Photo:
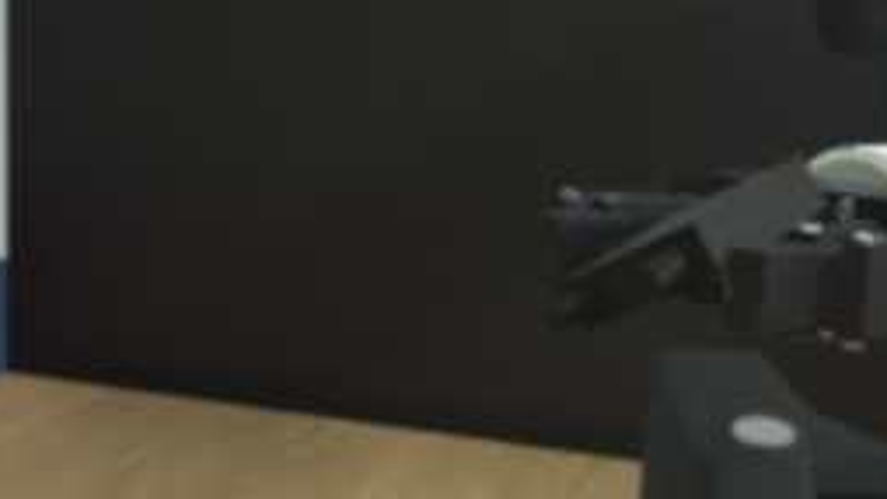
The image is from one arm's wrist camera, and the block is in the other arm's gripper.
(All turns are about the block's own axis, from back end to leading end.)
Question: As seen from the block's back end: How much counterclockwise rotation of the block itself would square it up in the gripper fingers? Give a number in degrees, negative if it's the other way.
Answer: 26
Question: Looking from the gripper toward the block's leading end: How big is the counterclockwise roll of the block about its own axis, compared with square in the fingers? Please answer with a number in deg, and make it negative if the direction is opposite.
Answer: -26
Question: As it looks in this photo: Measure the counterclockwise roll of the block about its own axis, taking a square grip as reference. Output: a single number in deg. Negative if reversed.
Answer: 26
